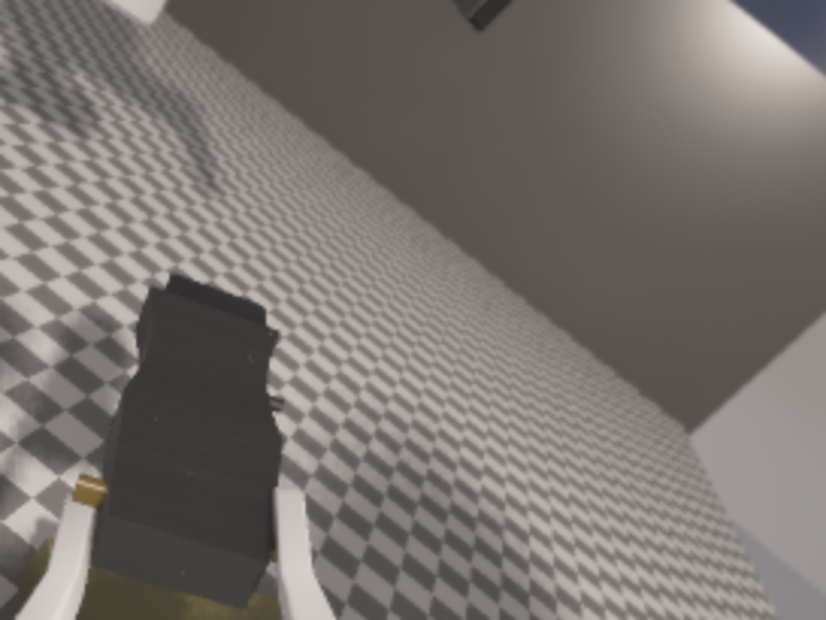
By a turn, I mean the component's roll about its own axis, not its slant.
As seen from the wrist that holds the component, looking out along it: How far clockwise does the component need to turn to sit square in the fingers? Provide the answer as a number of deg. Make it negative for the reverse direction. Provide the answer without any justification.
-20
